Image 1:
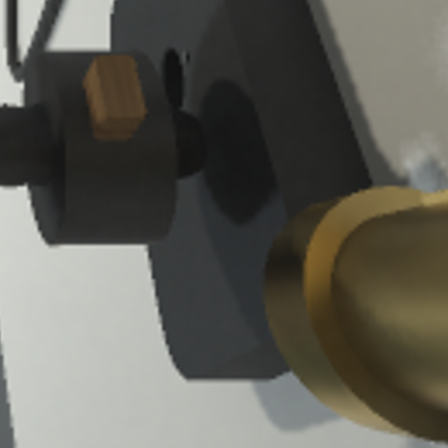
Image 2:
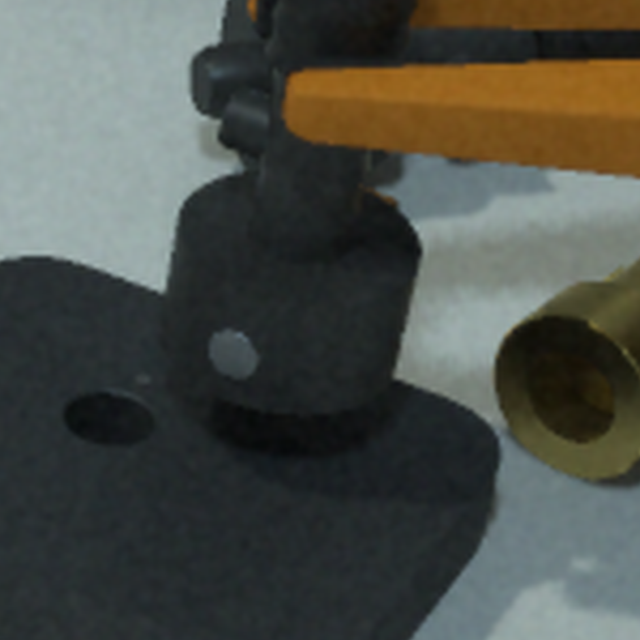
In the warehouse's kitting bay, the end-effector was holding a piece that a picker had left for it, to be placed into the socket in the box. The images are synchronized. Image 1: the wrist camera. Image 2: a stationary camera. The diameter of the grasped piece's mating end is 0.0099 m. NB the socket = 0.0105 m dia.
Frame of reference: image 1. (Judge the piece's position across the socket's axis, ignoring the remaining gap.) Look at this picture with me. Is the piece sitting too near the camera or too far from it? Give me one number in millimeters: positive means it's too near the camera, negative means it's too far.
+15 mm
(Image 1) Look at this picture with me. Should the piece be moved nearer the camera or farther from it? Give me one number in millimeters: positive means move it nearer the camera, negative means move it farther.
-15 mm
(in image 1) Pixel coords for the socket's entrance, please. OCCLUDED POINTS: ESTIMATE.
(171, 80)
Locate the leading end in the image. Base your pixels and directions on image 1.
(194, 142)
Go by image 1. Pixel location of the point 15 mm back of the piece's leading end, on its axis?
(94, 144)
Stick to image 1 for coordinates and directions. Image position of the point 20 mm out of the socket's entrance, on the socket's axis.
(52, 79)
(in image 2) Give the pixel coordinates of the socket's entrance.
(109, 417)
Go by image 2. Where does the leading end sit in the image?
(266, 399)
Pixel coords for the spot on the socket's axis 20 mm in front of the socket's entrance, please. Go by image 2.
(128, 275)
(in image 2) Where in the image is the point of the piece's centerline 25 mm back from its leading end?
(302, 219)
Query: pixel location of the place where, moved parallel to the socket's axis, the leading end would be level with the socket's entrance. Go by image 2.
(263, 417)
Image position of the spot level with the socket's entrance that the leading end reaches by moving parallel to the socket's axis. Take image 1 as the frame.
(213, 142)
